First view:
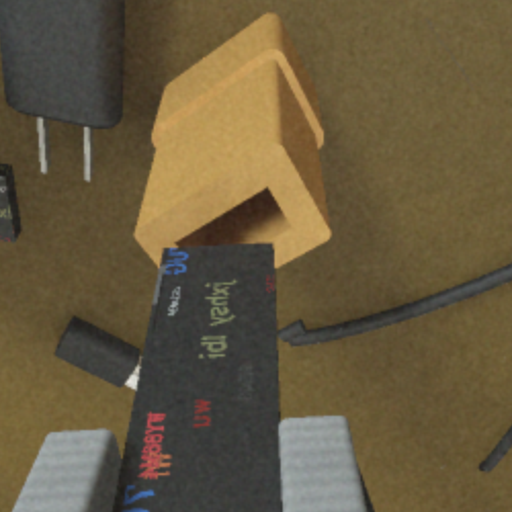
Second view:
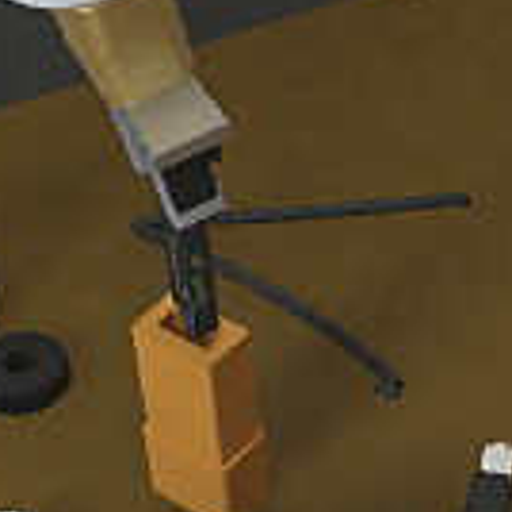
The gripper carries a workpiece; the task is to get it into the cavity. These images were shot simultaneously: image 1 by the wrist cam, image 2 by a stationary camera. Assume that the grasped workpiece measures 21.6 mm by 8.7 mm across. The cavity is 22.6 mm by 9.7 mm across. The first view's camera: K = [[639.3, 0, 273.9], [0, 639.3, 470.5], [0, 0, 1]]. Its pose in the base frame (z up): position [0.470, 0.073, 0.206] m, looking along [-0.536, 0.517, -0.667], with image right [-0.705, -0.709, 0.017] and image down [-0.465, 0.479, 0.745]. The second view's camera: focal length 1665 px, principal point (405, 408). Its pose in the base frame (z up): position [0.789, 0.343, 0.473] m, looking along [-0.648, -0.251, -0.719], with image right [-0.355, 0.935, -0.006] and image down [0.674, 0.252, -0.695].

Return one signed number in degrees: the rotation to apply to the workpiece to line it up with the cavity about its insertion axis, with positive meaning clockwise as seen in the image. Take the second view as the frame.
-28
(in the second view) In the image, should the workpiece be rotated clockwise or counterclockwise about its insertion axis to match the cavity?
counterclockwise
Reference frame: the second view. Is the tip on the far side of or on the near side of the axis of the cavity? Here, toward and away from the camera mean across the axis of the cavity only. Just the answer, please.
near side
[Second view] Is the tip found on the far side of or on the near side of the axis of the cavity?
near side
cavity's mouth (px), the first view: (232, 235)
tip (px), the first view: (220, 264)
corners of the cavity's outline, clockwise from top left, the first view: (174, 242), (267, 186), (292, 227), (201, 278)
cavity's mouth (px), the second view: (189, 329)
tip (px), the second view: (195, 314)
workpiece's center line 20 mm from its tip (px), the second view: (189, 269)
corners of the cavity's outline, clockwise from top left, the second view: (155, 324), (173, 308), (224, 333), (206, 350)
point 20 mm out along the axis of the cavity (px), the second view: (183, 285)
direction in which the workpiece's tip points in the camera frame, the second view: [0.01, 0.69, 0.72]
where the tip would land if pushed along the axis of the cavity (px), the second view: (197, 331)
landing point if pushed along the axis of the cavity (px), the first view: (222, 244)
